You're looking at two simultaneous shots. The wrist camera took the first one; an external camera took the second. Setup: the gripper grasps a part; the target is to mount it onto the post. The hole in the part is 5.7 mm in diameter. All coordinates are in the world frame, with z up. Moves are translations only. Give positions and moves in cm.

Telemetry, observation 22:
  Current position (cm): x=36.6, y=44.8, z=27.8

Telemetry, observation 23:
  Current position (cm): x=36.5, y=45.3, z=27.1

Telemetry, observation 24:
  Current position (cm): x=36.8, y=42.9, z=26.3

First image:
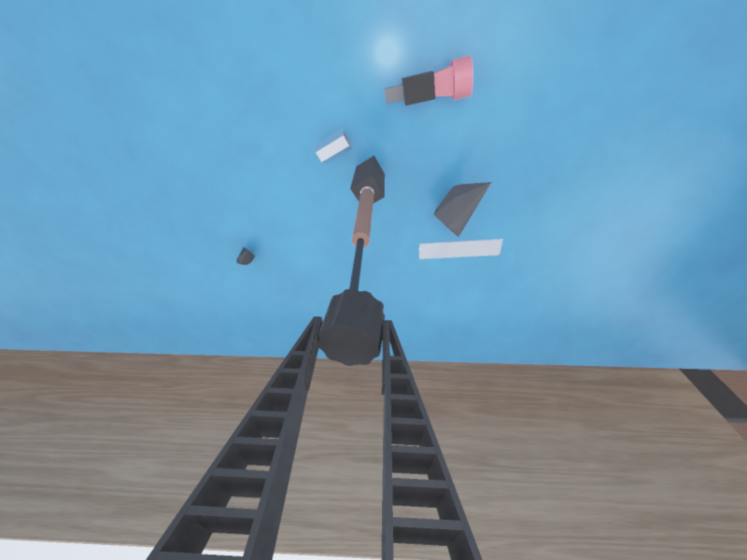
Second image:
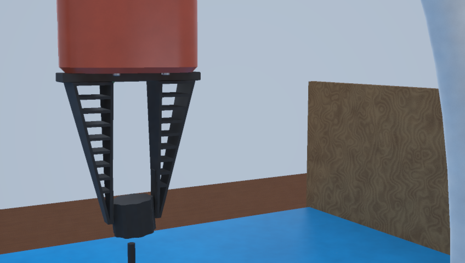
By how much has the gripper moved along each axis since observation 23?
x=0.3, y=-2.4, z=-0.8

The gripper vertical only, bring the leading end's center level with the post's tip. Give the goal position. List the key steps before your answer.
Now at x=36.8, y=42.9, z=26.3
Move by x=0.0, y=0.0, z=-0.7
x: 36.8 + 0.0 = 36.8
y: 42.9 + 0.0 = 42.9
z: 26.3 - 0.7 = 25.6
Answer: x=36.8, y=42.9, z=25.6
